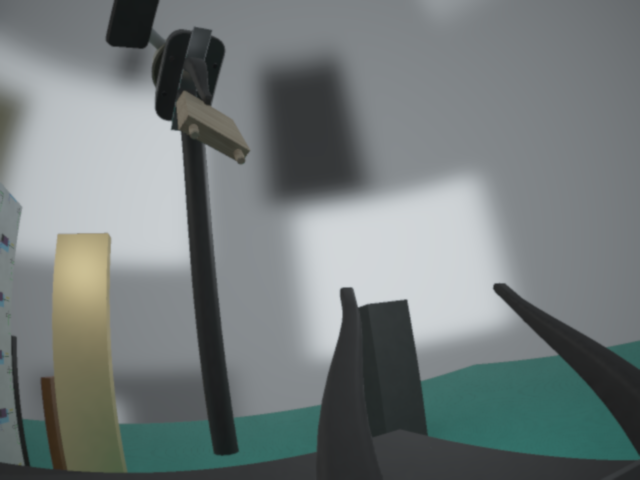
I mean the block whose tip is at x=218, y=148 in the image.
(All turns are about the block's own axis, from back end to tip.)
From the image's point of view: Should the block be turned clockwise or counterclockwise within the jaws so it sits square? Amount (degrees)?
counterclockwise, 22°
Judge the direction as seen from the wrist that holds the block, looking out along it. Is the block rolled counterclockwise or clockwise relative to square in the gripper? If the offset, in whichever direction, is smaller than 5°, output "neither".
counterclockwise
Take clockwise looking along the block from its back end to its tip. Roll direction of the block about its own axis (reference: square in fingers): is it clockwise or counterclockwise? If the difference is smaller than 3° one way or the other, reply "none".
counterclockwise
